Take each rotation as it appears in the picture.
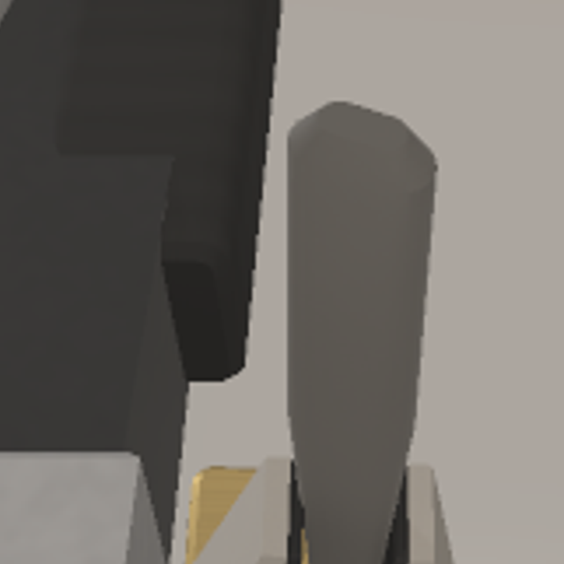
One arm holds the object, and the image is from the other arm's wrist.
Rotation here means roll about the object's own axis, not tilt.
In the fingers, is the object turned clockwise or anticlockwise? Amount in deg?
clockwise, 22 degrees
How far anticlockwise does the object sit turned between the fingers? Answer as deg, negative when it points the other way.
-22
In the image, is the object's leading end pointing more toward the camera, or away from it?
toward
